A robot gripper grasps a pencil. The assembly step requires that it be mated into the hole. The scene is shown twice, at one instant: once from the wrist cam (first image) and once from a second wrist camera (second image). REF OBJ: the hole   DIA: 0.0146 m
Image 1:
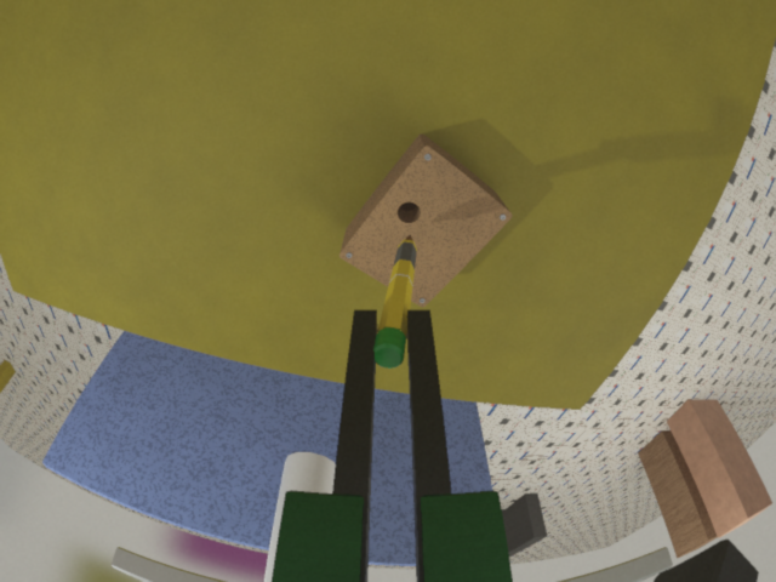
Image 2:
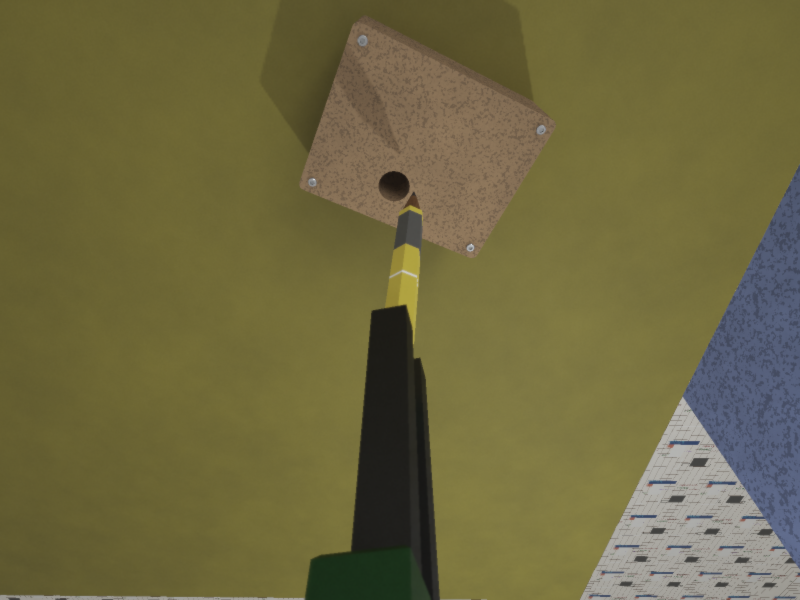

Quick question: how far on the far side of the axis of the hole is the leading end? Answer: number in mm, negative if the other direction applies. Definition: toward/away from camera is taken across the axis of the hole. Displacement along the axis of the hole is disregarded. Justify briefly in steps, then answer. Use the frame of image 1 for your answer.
Image 1: leading end at (409, 235), hole at (408, 212)
Image 2: leading end at (413, 193), hole at (394, 186)
Let g be the gap along the axis, d the offset away from image 1's camera, and s the offset to the right in image 1
s ≈ -0.8 mm
In image 1 it looks 13.7 mm out along the axis: 0.39 g + 0.92 d = 13.7
In image 2 it looks 2.5 mm out along the axis: 0.35 g - 0.33 d - 0.87 s = 2.5
Solving: g = 13.7 mm, d = 9.1 mm
So: 9.1
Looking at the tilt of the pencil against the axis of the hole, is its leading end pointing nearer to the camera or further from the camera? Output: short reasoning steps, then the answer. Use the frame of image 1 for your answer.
If it were straight, the pencil would be seen about 27° from end-on
It's seen about 21° from end-on
Its tail end leans 27 - 21 = 6° nearer to the camera, so its leading end points further from the camera
So: Further
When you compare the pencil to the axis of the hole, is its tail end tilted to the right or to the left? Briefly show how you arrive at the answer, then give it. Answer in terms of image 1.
Leading end at (409, 235)
50 mm back along its center line: (403, 271)
If it were straight, that would be at (414, 281)
The difference has a component of 9.7 px to the left
At about 2.06 px/mm, that's 9.7 / 2.06 = 4.7 mm
Its tail end leans asin(4.7 / 50) = 5° that way, so its leading end points to the right
So: Left
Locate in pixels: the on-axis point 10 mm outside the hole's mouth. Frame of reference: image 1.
(409, 219)
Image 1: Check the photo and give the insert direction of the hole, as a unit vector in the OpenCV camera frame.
[0.00, -0.56, 0.83]
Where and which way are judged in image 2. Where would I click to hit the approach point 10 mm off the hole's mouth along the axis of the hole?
(393, 194)
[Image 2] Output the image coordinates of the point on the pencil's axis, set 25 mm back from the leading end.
(410, 223)
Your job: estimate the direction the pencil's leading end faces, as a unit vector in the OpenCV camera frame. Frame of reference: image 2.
[0.08, -0.66, 0.75]
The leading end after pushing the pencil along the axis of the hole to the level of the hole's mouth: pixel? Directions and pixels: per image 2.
(413, 182)
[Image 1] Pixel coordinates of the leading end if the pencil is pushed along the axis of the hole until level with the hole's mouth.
(408, 225)
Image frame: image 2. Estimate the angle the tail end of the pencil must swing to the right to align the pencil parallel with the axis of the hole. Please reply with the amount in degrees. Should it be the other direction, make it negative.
5
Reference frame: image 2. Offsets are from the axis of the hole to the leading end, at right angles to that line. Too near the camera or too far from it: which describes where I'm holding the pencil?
Too near the camera.
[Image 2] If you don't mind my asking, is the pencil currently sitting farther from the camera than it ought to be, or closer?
closer
